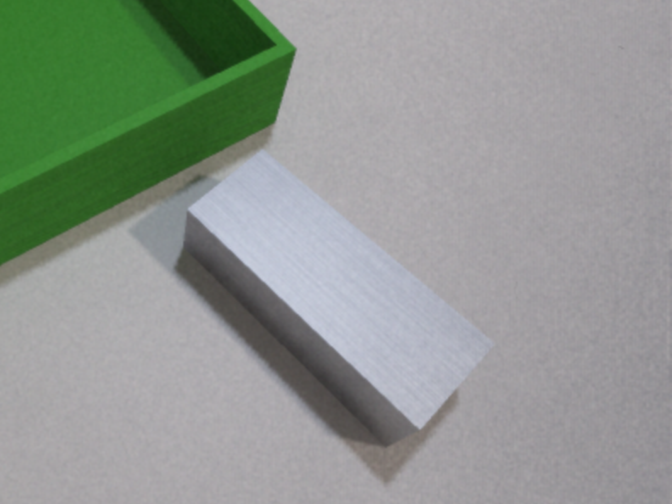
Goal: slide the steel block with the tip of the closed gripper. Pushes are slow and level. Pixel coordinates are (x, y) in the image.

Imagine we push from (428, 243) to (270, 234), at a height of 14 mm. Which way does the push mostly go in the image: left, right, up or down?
left

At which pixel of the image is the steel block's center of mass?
(320, 289)

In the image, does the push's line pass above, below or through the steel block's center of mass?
Above it

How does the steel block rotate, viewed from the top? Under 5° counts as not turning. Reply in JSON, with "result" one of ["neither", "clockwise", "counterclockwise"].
{"result": "counterclockwise"}
